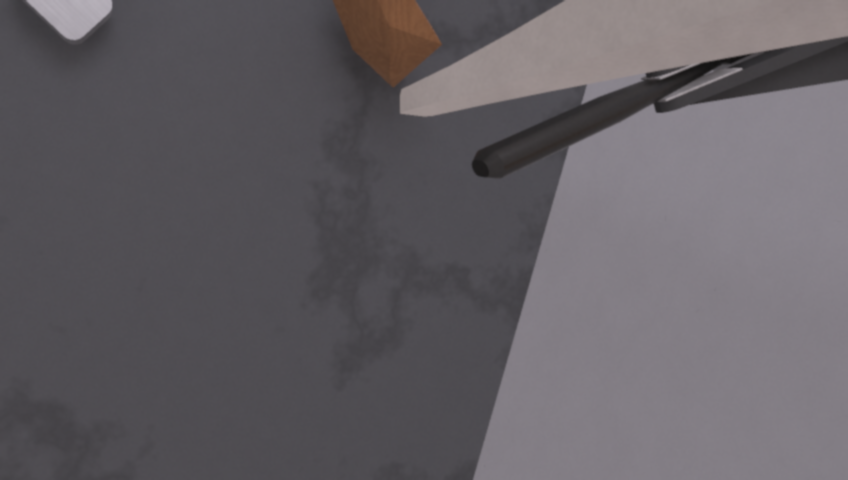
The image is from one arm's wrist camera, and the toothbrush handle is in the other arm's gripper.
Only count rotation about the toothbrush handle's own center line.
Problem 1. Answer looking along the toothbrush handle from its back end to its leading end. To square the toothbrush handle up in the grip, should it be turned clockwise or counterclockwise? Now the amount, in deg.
7° clockwise
